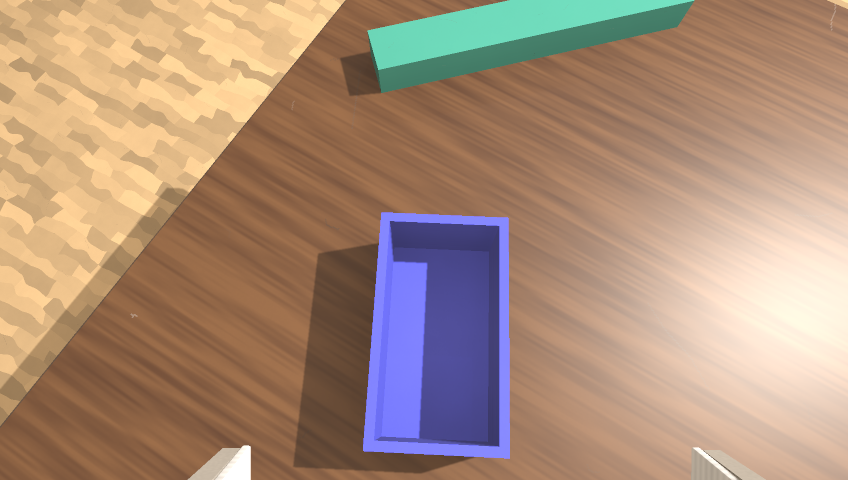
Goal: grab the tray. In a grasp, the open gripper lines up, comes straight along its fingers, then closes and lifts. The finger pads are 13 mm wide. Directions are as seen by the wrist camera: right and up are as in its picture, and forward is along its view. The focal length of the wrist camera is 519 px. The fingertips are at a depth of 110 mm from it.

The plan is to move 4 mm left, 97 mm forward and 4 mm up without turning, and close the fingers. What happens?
The fingers miss it, and close on air.

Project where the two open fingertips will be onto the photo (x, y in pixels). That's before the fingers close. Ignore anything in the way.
[323, 354] and [555, 355]
